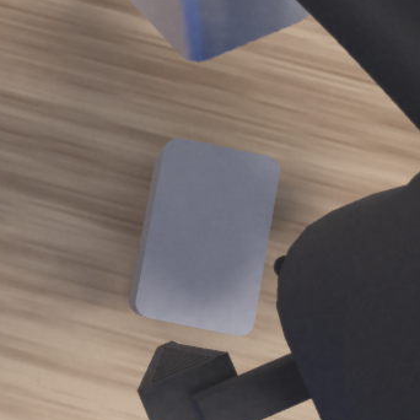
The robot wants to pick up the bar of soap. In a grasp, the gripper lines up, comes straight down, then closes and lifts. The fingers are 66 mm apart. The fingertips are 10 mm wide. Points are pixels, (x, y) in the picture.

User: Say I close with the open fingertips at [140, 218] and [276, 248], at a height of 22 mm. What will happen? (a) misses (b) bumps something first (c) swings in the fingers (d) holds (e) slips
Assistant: d
